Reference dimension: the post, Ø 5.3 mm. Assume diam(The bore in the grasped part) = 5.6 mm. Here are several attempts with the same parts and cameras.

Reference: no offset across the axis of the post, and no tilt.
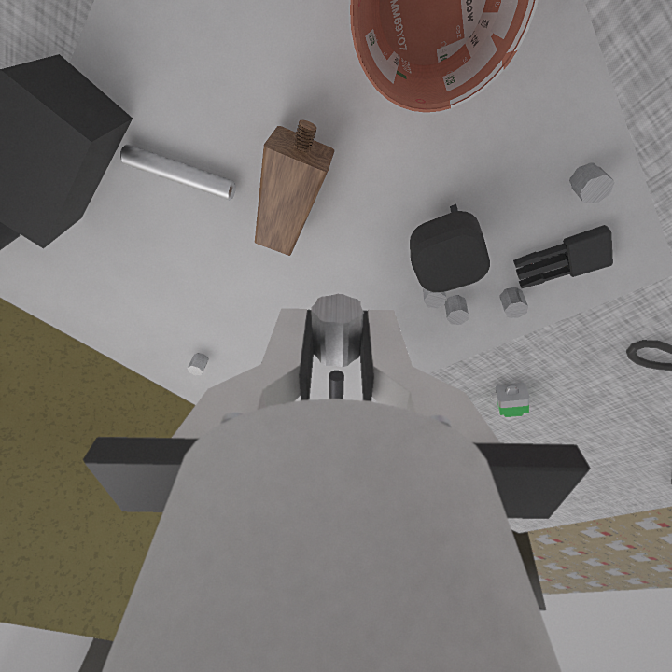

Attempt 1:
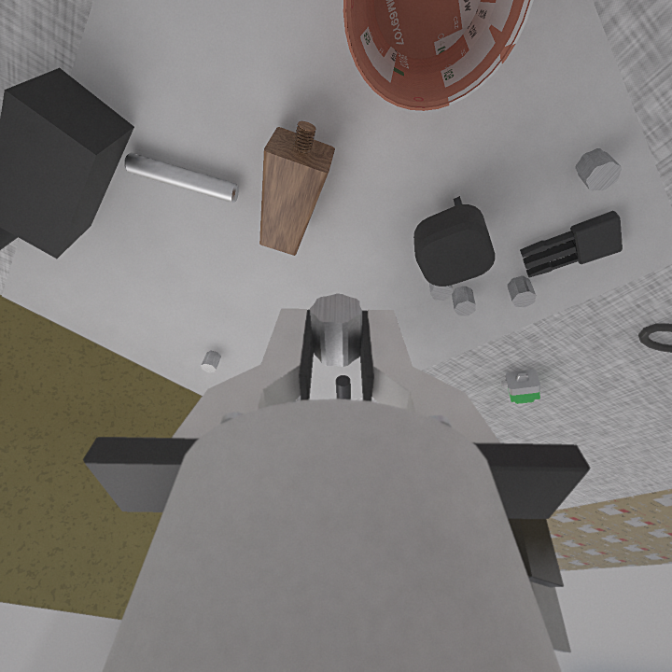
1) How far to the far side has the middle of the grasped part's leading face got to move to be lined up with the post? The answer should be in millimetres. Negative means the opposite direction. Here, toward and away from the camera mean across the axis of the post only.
1.1
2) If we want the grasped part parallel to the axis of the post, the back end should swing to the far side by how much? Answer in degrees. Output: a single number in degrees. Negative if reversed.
-2.3

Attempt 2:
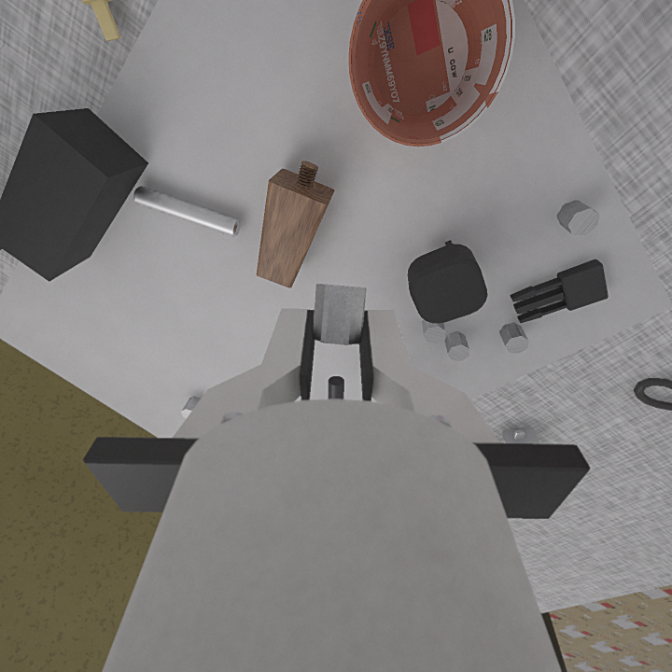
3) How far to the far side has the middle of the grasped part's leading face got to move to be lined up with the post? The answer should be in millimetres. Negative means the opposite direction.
-1.4
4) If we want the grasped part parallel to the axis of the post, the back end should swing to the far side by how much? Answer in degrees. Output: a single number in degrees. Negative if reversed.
-20.7
